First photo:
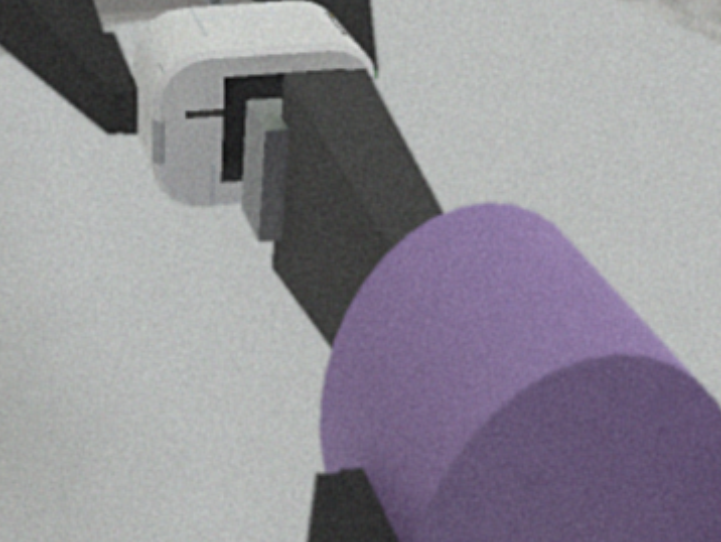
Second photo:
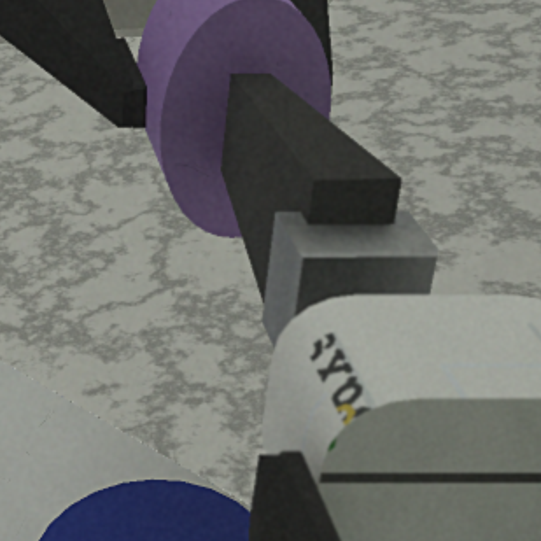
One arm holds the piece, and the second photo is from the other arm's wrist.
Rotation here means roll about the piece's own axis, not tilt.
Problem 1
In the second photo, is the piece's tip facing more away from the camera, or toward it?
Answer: Toward
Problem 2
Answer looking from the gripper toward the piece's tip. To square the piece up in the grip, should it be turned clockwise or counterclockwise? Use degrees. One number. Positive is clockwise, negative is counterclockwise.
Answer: 2
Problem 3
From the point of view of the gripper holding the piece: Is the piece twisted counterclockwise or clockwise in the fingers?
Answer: Counterclockwise
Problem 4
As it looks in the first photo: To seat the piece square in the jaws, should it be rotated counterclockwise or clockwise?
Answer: Clockwise
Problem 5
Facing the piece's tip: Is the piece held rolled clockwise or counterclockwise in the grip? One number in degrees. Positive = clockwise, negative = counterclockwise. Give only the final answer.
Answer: 2
